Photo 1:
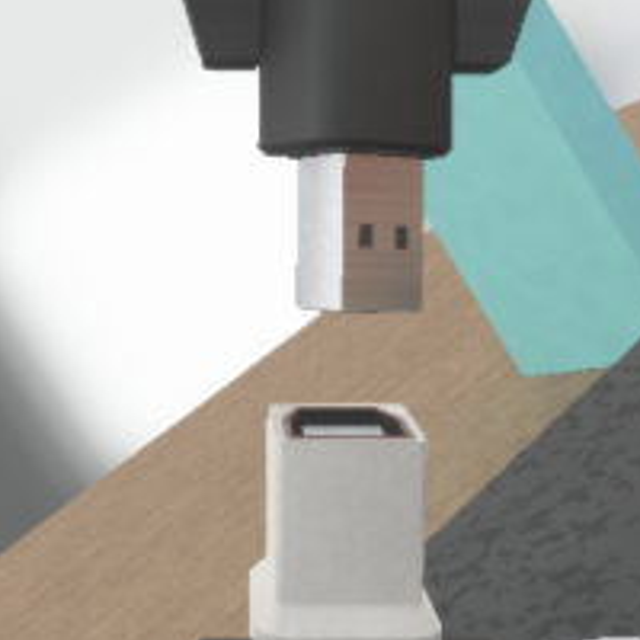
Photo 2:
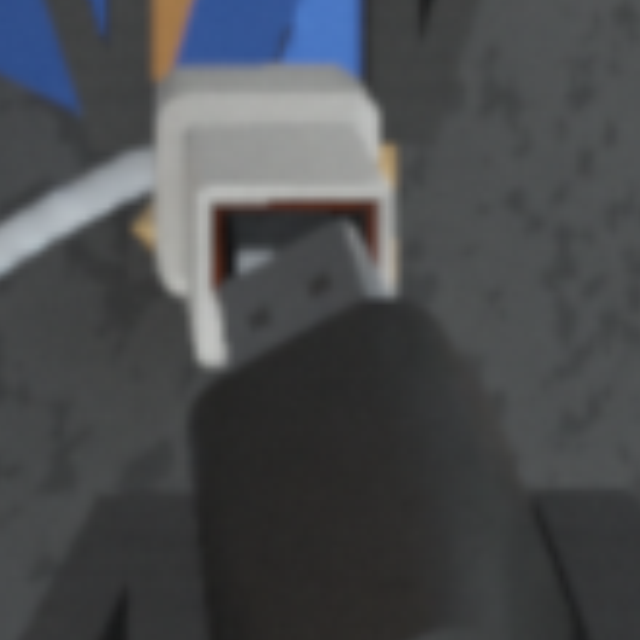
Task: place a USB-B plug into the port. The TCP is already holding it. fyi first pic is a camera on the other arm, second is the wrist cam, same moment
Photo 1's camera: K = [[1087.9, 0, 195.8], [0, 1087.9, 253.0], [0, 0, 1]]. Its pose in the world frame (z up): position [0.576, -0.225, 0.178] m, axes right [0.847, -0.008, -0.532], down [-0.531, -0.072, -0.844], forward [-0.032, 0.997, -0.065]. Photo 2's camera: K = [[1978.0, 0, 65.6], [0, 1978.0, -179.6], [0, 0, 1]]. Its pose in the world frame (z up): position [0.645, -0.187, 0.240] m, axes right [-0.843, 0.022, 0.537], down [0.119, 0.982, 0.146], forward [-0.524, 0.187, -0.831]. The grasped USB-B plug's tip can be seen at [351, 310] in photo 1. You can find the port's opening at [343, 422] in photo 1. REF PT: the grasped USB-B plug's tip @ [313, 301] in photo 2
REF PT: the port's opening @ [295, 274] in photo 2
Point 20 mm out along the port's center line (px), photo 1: [347, 174]
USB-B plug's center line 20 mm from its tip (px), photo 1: [355, 53]
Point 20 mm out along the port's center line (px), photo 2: [344, 421]
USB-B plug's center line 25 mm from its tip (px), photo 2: [380, 596]
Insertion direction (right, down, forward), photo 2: [-0.01, -0.13, 0.99]
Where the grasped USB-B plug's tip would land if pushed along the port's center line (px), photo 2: [292, 241]
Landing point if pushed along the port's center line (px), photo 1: [349, 429]

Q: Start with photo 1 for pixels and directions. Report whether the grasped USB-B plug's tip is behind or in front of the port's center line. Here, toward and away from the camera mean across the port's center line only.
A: In front

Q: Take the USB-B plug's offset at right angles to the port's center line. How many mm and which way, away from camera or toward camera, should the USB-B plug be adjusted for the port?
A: 2.0 mm away from the camera.

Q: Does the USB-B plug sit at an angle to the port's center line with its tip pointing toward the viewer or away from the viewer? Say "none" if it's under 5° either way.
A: Toward

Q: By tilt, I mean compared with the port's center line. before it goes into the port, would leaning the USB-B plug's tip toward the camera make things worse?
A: yes

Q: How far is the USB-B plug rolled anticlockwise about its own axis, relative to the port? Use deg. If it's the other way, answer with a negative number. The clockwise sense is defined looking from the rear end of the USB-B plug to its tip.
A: 31

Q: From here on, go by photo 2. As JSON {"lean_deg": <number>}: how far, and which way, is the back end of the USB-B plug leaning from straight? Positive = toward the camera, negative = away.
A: {"lean_deg": -7}

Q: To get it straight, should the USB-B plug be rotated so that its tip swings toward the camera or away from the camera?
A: Away from the camera
